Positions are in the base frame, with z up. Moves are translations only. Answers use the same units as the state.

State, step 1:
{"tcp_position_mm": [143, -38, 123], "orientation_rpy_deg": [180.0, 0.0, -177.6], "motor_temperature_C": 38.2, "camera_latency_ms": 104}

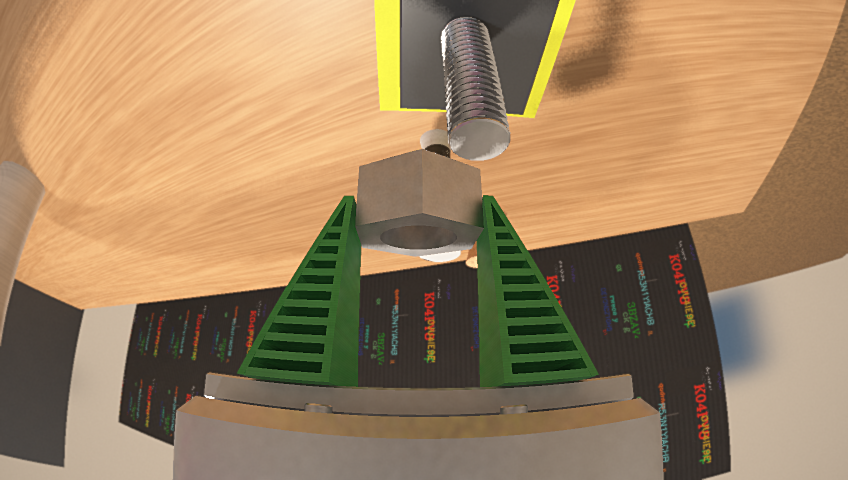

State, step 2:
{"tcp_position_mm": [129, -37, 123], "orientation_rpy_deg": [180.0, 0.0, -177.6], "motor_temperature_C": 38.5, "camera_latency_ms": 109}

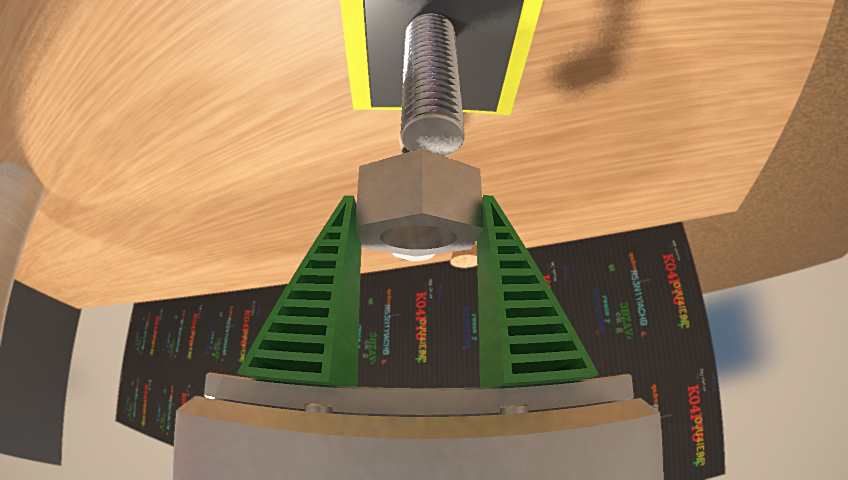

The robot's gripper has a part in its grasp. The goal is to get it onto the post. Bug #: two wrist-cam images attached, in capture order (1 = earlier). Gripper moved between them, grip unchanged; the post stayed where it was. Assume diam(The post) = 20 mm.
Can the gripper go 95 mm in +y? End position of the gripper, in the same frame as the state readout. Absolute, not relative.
[129, 58, 123]

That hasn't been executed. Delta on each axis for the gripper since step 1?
[-14, 1, 0]

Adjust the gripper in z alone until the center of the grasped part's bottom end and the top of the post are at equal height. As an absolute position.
[129, -37, 109]
